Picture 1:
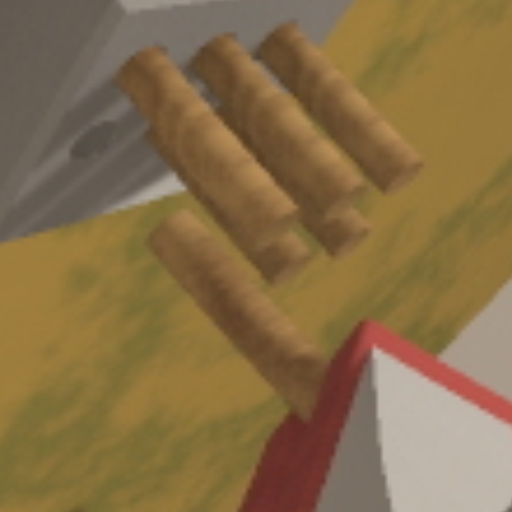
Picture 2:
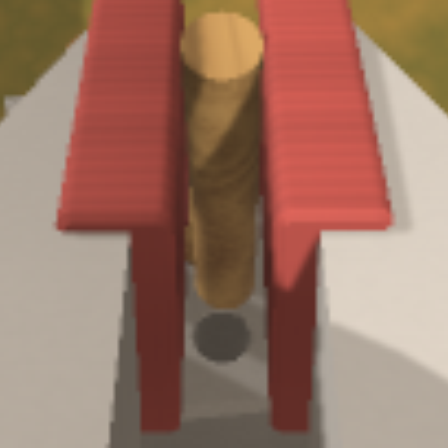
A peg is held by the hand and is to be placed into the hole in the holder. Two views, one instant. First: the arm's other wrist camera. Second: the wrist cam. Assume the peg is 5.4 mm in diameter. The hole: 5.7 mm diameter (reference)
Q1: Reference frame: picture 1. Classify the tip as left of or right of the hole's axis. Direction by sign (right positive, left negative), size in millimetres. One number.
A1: 0.3

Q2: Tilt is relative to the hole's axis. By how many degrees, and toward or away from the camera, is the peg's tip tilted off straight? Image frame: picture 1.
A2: 6 degrees, away from the camera.

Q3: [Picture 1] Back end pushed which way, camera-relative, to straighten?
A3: Away from the camera.

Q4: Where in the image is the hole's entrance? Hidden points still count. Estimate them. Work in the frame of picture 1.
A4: x=94, y=140

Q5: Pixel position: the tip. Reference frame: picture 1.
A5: x=169, y=230

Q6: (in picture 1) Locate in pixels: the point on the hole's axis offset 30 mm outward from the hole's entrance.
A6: x=291, y=375

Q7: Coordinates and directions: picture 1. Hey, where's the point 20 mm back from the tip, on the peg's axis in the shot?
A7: x=308, y=383

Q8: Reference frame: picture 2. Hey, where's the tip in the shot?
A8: x=225, y=282

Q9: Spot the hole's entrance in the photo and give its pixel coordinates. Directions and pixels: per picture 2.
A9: x=222, y=336

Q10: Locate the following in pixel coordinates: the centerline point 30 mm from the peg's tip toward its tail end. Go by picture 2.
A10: x=223, y=116

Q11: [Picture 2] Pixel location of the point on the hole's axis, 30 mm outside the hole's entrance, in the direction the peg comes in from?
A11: x=247, y=177

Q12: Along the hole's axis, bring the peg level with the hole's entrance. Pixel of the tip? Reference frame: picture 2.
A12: x=216, y=338

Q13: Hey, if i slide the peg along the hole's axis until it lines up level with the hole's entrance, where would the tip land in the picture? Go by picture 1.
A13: x=95, y=137

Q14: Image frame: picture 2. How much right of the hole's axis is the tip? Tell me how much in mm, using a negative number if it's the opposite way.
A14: -0.5
